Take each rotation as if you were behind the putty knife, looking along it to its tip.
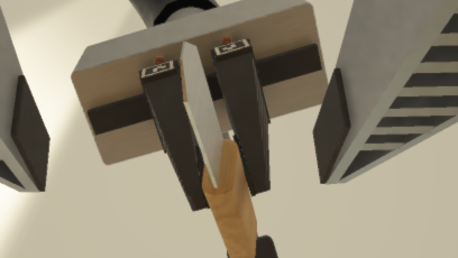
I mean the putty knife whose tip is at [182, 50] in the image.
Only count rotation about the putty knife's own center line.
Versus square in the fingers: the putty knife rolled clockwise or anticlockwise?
Anticlockwise

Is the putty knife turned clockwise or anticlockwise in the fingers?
Anticlockwise
